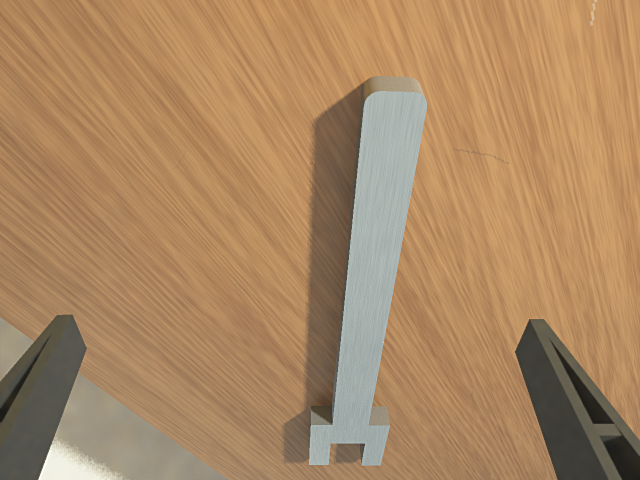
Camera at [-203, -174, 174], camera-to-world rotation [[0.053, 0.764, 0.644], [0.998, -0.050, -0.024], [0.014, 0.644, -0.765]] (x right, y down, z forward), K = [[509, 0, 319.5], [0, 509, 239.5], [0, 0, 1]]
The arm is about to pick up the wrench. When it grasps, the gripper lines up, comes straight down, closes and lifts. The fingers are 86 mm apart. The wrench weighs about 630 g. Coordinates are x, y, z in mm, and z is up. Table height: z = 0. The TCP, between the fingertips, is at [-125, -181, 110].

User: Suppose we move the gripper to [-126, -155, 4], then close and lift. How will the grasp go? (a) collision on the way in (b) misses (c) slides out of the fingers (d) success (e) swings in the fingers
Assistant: e

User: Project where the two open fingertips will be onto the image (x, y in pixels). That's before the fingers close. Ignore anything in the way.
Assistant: [257, 91] and [500, 96]

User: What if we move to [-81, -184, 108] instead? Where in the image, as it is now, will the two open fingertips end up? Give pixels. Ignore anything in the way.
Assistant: [129, 442] and [470, 443]

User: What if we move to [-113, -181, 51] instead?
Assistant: [163, 203] and [452, 207]
